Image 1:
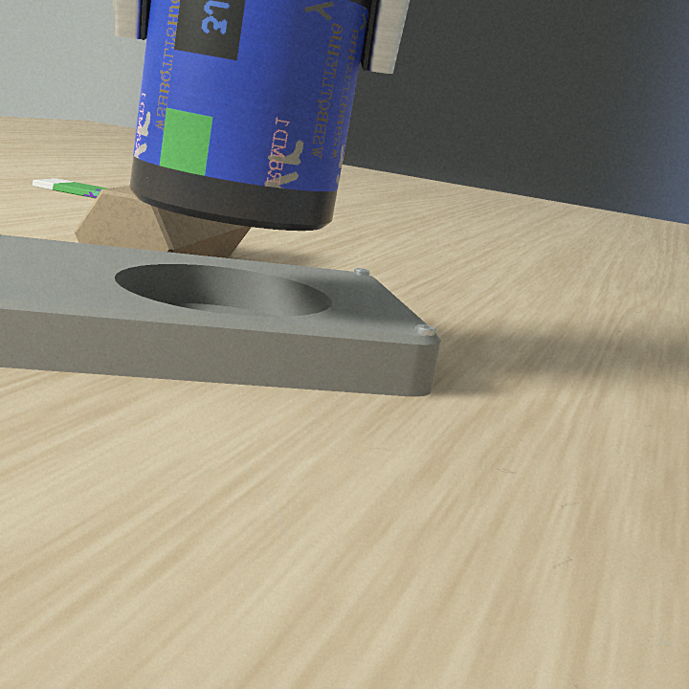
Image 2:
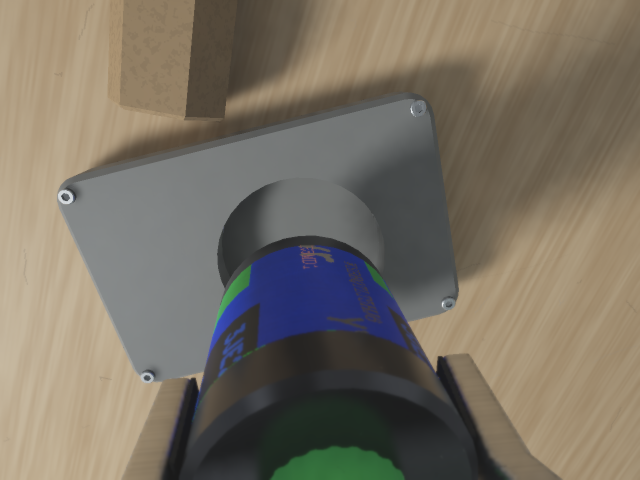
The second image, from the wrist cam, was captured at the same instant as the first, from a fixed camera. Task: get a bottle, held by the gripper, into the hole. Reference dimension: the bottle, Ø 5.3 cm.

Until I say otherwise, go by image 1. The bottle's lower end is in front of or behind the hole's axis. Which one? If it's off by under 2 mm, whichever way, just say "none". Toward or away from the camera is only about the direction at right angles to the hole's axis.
In front
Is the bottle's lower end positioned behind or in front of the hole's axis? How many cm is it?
0.9 cm in front
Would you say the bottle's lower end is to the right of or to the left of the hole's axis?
Left
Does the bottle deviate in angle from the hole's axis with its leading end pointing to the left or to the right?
Left
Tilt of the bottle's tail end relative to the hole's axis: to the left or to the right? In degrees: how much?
2° right
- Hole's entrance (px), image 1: (225, 288)
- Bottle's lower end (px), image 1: (231, 210)
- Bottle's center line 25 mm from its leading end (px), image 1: (245, 113)
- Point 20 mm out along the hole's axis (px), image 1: (233, 216)
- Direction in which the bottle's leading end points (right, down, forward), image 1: [-0.17, 0.95, 0.25]
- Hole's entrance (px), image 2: (302, 260)
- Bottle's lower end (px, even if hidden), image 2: (305, 312)
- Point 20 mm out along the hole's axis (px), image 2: (304, 284)
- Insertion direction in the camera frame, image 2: [-0.07, -0.34, 0.94]
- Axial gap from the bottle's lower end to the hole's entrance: 2.3 cm
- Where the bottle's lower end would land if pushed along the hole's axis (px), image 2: (303, 282)
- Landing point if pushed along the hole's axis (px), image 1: (222, 294)
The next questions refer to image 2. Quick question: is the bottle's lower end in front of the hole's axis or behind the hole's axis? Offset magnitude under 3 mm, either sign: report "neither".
Behind
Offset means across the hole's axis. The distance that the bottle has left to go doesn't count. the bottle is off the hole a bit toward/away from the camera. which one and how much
away, 9 mm
